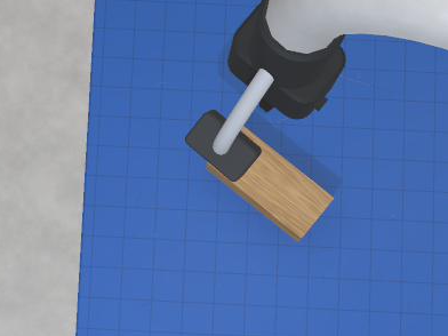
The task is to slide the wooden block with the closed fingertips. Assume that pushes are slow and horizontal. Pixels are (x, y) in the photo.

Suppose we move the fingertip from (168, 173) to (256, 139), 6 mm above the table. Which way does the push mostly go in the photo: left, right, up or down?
right

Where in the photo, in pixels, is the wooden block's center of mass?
(268, 182)

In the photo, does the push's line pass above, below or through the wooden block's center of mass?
Above it

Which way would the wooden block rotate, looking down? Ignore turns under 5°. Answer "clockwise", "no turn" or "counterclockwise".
clockwise
